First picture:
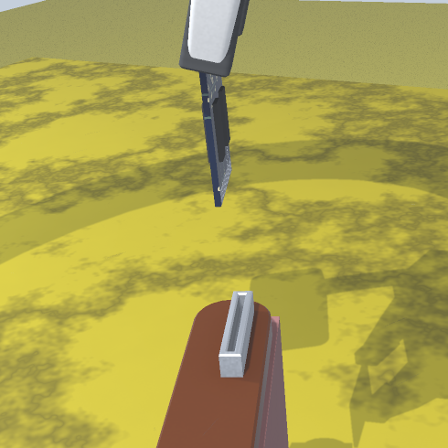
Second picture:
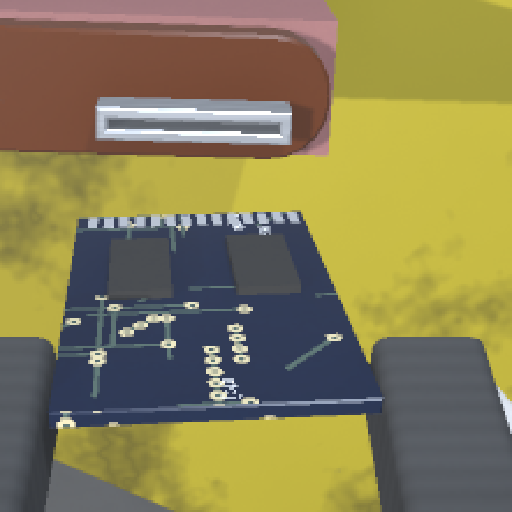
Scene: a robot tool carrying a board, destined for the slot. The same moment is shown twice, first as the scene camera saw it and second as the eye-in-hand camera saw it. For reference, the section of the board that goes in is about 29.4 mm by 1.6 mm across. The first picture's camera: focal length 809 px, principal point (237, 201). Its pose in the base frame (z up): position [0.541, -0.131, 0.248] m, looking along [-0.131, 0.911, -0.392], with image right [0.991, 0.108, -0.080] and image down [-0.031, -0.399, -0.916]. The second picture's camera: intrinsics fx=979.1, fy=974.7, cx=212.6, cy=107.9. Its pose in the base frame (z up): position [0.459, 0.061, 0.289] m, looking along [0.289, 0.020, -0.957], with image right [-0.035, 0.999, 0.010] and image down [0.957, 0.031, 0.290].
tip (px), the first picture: (224, 187)
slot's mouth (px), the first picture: (236, 320)
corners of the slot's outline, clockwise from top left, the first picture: (238, 293), (245, 293), (234, 350), (226, 350)
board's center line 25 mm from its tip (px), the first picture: (213, 93)
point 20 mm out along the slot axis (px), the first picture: (230, 256)
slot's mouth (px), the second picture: (193, 127)
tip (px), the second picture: (190, 219)
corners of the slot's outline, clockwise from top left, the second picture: (107, 118), (280, 124), (280, 135), (106, 129)
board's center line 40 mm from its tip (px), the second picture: (213, 378)
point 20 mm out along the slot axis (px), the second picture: (192, 167)
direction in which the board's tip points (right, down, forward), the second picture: [-0.07, -0.26, 0.96]
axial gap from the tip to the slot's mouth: 40 mm
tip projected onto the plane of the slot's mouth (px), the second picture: (193, 126)
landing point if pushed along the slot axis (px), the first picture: (236, 320)
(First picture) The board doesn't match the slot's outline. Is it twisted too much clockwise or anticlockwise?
anticlockwise
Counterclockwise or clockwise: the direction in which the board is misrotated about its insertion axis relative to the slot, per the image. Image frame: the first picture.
counterclockwise
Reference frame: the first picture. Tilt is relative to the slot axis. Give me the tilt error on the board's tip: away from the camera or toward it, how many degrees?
Toward the camera, 4°
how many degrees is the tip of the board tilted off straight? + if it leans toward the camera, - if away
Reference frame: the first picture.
+4°
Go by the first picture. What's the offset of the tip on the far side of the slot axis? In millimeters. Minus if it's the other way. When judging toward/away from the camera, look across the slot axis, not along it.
0
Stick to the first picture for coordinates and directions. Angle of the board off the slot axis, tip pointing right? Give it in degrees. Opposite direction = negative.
1
